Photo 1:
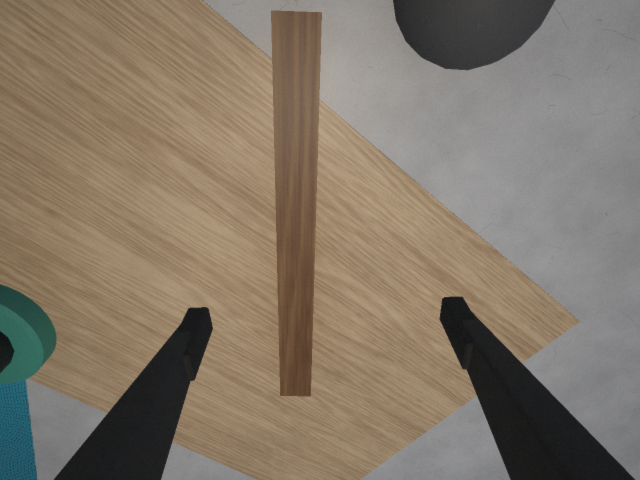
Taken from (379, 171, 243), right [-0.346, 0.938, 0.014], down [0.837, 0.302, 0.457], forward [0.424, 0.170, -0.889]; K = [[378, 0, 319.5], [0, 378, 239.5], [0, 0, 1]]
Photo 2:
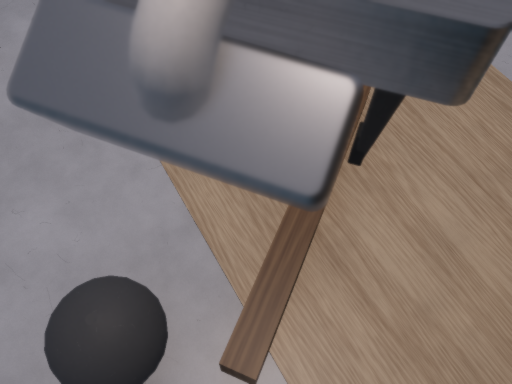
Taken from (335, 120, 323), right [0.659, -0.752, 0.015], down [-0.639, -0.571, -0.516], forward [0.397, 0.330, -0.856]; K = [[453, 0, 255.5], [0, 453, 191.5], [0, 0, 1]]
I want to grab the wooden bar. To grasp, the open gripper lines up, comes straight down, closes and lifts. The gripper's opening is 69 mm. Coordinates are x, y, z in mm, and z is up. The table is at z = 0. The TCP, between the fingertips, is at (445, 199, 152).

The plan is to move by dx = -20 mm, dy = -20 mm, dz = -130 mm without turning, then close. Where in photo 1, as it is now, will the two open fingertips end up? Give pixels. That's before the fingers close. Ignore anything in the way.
(239, 138) and (359, 132)

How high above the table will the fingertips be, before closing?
22 mm

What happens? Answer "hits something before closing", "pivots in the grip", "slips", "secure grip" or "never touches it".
secure grip

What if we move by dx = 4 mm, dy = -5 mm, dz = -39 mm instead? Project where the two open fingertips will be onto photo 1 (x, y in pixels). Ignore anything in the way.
(220, 260) and (394, 252)

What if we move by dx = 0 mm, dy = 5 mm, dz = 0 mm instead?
(228, 322) and (455, 312)

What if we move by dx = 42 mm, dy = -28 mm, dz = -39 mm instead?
(146, 315) and (306, 309)

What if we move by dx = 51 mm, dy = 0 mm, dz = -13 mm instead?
(189, 394) and (366, 387)

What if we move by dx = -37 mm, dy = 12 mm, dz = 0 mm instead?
(287, 225) and (548, 214)

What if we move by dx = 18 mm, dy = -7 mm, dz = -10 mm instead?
(187, 333) and (387, 325)

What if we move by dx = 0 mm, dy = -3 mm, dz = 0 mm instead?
(200, 315) and (430, 305)

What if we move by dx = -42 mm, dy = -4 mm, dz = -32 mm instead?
(251, 157) and (461, 147)
